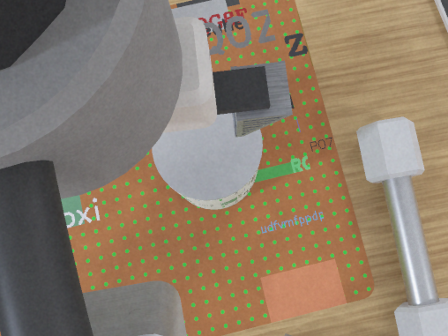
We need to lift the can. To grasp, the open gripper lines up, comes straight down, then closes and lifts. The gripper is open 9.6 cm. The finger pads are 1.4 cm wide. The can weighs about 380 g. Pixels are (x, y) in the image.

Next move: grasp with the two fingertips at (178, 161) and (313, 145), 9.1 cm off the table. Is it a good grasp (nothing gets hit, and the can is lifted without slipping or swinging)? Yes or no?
No
